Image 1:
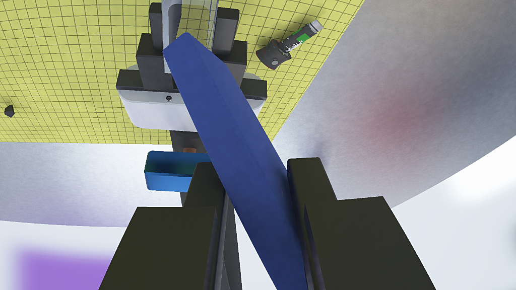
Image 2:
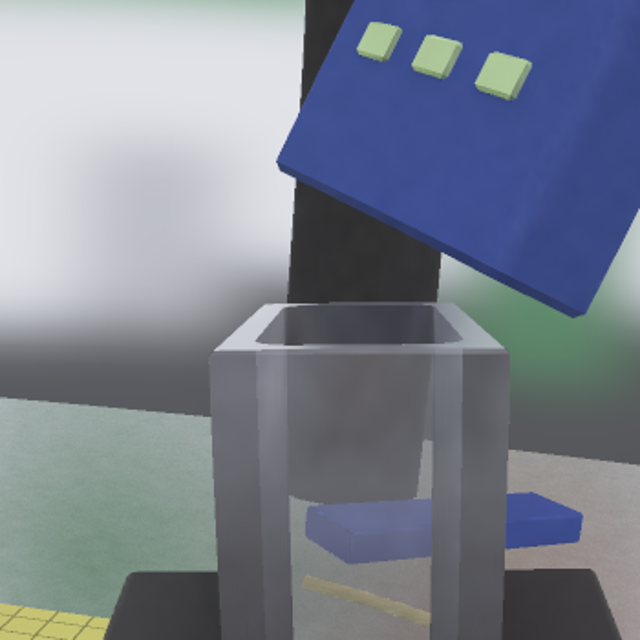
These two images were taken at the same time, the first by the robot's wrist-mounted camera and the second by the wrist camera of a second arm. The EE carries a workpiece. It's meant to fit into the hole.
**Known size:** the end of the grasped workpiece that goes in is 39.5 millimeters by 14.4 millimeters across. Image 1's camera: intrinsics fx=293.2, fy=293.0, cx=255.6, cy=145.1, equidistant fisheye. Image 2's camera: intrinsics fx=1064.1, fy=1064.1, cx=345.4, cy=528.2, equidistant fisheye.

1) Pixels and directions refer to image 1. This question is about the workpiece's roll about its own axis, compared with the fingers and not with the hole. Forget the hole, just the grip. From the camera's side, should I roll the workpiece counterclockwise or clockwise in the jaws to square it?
clockwise
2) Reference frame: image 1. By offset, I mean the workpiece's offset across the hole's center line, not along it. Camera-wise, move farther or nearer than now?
Nearer
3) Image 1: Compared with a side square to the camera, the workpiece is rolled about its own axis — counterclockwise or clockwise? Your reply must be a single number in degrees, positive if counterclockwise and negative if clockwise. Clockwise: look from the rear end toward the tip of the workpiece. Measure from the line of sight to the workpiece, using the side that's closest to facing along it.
16
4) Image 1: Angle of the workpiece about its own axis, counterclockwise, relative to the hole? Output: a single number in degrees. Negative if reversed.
37
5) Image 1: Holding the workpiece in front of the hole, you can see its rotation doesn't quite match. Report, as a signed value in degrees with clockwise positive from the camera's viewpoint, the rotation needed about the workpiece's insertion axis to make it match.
+37 degrees
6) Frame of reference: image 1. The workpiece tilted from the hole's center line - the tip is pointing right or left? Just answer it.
left
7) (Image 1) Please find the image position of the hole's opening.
[187, 41]
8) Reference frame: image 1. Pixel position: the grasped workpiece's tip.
[196, 58]
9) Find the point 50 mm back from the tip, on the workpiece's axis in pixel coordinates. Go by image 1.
[243, 146]
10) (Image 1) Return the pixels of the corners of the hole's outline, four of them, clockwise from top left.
[168, 3], [210, 6], [203, 72], [169, 69]
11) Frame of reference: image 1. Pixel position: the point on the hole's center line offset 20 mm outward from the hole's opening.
[182, 70]
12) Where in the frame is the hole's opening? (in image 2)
[359, 320]
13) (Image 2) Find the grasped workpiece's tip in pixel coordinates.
[414, 235]
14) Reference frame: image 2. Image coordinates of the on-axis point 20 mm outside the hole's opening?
[357, 130]
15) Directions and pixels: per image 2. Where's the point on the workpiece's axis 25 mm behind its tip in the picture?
[521, 20]
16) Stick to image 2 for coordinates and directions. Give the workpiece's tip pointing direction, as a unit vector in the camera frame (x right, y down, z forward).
[-0.43, 0.86, 0.29]
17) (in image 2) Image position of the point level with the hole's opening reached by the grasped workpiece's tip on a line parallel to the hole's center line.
[414, 322]
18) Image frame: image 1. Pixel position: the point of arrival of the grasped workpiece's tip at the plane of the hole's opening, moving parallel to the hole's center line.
[198, 45]
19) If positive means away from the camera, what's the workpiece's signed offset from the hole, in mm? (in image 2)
-3 mm
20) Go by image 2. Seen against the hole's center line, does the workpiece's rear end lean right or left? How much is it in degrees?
right, 26 degrees
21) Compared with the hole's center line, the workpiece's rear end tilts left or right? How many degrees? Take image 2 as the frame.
right, 26 degrees
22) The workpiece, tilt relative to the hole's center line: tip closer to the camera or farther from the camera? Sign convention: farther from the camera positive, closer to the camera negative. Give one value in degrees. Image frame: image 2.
1
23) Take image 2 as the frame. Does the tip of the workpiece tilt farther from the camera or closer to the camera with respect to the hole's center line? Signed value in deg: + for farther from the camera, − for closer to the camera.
1
